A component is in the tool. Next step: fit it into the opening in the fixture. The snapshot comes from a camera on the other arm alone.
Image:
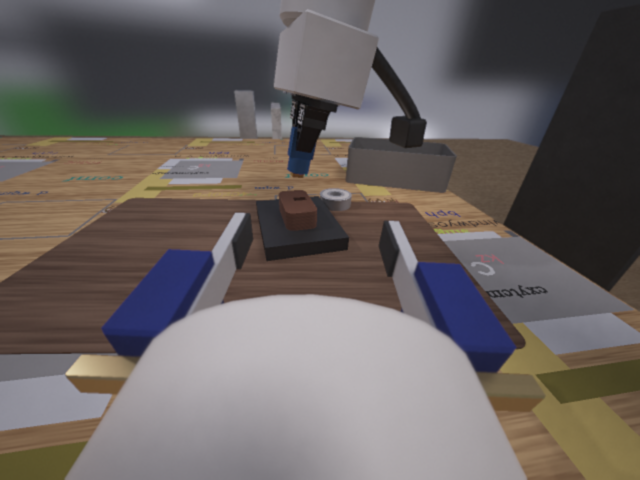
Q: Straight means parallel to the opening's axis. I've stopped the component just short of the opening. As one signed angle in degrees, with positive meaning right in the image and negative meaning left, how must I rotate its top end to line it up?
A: -11°
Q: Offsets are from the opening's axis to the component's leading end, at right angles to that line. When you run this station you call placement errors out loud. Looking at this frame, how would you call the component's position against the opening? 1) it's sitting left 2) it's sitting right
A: 1
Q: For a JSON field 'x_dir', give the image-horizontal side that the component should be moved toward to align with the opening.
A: right
